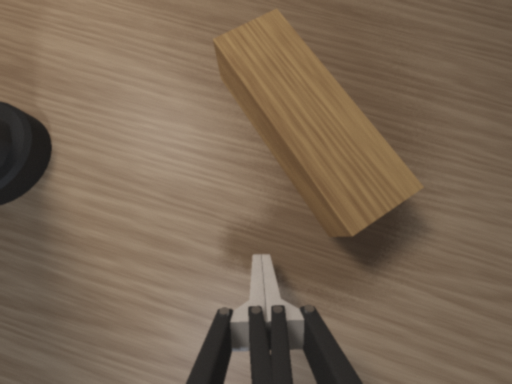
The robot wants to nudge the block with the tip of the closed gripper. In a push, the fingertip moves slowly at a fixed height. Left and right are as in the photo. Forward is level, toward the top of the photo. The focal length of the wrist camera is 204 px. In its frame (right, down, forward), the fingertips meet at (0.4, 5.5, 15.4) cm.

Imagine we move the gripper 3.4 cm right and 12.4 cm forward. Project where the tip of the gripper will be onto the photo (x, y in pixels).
(298, 118)

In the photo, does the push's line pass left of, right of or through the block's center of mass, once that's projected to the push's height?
Through it

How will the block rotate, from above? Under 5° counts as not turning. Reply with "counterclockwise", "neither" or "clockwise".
neither

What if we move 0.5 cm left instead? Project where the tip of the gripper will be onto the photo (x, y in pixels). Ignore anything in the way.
(254, 264)

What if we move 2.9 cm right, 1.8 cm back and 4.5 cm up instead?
(319, 312)

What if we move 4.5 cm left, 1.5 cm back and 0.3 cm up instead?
(199, 287)
